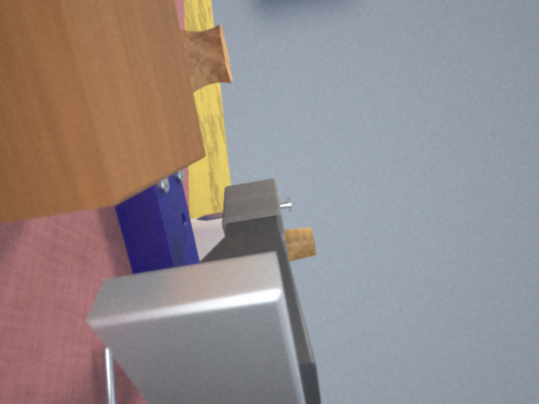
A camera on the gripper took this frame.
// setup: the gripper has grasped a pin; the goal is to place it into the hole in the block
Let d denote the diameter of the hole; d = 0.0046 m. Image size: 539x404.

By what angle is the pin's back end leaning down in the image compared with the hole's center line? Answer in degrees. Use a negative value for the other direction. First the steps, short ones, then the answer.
Tip at [196, 219]
30 mm back along its center line: [273, 207]
If it were straight, that would be at [273, 206]
The difference has a component of 0.2 px down in the image
At about 2.6 px/mm, that's 0.2 / 2.6 = 0.1 mm
Its back end leans asin(0.1 / 30) = 0° that way
Final answer: 0
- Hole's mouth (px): [183, 219]
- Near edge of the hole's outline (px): [182, 219]
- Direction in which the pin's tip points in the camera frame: [-0.99, 0.16, 0.03]
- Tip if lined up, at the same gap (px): [196, 217]
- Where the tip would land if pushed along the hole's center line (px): [184, 221]
